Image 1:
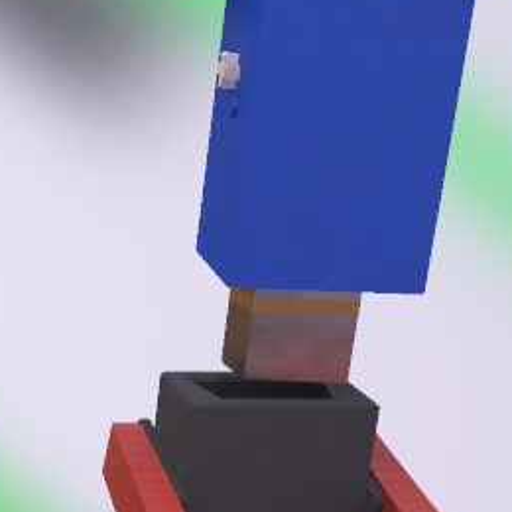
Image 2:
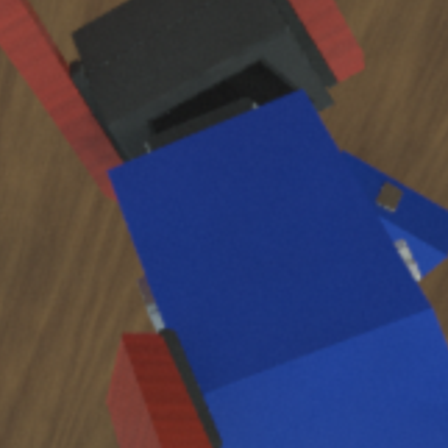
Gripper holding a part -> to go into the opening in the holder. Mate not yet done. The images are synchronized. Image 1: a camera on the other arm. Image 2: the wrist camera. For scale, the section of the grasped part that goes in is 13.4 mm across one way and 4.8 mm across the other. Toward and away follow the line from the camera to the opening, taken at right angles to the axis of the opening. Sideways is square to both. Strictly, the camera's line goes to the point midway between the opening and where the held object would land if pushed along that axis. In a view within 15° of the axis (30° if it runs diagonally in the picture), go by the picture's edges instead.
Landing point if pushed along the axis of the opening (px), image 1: (287, 385)
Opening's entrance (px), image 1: (267, 386)
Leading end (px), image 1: (288, 374)
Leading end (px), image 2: (204, 135)
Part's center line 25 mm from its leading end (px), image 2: (262, 259)
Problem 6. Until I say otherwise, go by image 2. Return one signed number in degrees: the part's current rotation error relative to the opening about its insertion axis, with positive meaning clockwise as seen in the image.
7
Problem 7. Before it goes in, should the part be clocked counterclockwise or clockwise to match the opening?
counterclockwise
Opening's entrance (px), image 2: (221, 116)
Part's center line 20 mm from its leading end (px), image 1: (314, 198)
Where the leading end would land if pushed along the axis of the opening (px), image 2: (201, 129)
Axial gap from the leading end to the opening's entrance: 1.3 mm
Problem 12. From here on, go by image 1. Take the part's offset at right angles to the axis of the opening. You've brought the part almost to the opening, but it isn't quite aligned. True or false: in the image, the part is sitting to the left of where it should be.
False
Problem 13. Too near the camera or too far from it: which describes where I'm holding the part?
Too far from it.
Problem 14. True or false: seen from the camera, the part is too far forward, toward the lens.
False
